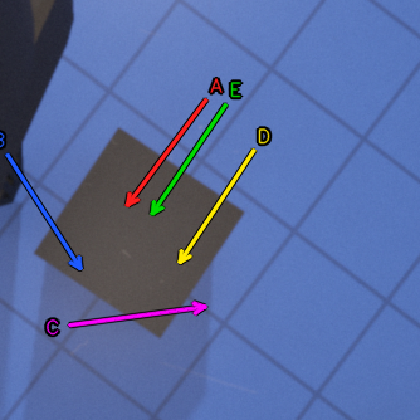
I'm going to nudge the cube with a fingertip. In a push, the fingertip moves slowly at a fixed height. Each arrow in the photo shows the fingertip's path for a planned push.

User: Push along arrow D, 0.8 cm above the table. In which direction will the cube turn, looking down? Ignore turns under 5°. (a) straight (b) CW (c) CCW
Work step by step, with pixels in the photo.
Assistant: The push goes from (253, 150) to (180, 261).
In the photo, it goes mostly down.
The center of mass is at (134, 238). Projected to the push's height, it's at (131, 241).
The push's line passes right of the center of mass.
Pushing down, right of the center of mass, turns it clockwise.
Answer: b
